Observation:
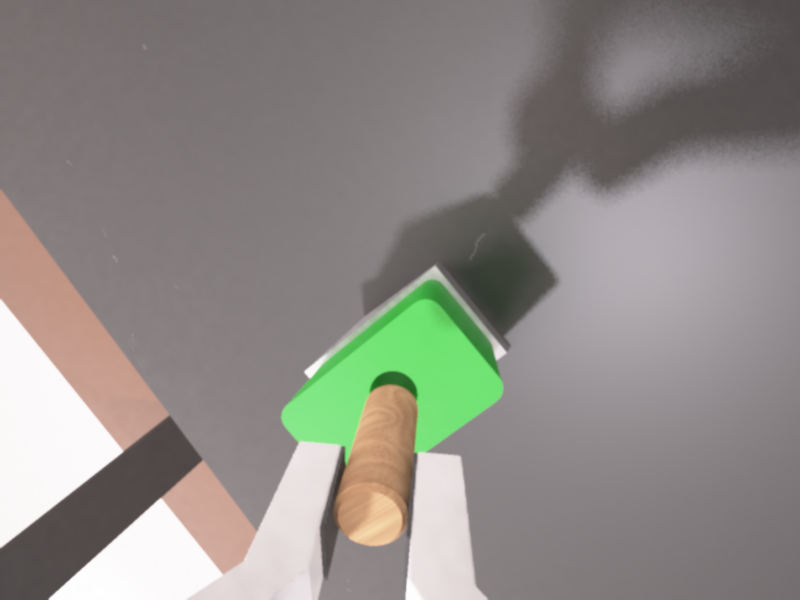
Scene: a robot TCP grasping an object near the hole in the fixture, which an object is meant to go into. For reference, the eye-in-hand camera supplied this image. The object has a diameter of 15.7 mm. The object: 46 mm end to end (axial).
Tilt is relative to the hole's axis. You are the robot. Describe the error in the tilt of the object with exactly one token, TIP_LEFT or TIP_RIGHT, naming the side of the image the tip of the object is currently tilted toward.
TIP_LEFT
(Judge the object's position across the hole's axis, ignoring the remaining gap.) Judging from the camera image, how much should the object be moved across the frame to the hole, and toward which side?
0.8 mm toward the left
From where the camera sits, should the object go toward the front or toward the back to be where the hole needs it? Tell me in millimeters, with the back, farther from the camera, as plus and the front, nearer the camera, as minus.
+4.6 mm
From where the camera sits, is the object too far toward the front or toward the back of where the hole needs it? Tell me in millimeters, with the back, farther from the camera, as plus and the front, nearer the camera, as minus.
-4.6 mm
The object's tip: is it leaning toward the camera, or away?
toward
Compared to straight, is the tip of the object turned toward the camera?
Yes
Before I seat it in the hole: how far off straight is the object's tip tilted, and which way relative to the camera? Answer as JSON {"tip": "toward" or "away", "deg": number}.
{"tip": "toward", "deg": 5}
